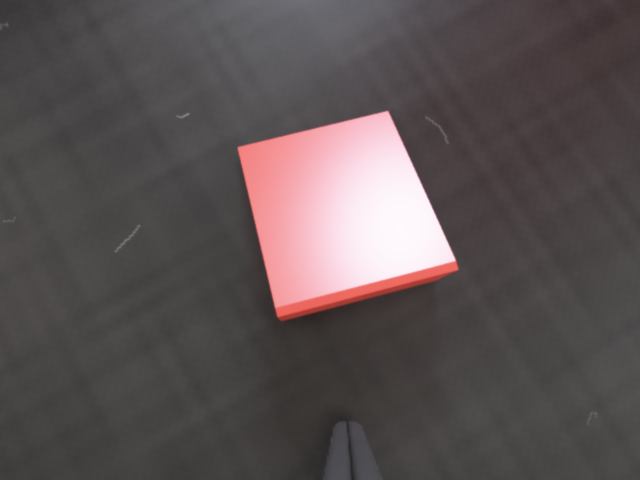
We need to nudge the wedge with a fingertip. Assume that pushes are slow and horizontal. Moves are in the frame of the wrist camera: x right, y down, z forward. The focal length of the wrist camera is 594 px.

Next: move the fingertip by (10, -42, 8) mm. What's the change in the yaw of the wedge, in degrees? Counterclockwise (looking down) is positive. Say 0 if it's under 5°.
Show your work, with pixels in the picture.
The push goes from (346, 430) to (385, 245).
In the picture, it goes mostly up.
The center of mass is at (343, 230).
The push's line passes right of the center of mass.
Pushing up, right of the center of mass, turns it counterclockwise.
Answer: 18
